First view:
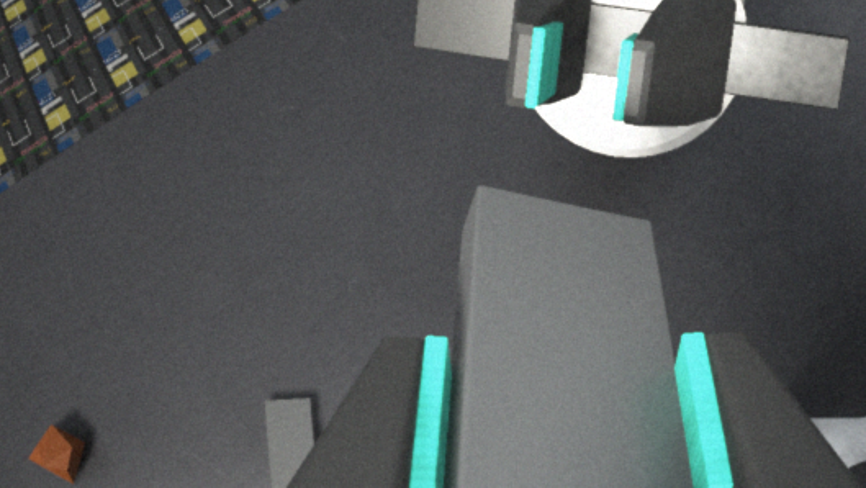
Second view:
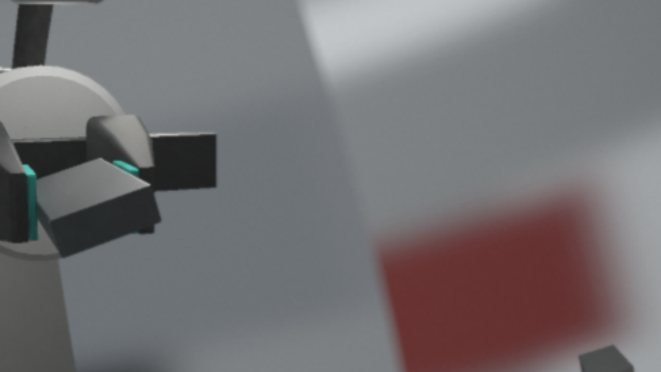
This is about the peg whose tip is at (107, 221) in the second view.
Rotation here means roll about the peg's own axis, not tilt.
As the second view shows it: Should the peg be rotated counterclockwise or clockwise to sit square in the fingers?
clockwise
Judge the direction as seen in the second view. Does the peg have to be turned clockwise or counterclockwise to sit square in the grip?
clockwise
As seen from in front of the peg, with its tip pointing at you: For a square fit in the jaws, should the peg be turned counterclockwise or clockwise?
clockwise
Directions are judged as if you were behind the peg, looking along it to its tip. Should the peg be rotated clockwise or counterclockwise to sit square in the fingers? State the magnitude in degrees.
16 deg counterclockwise
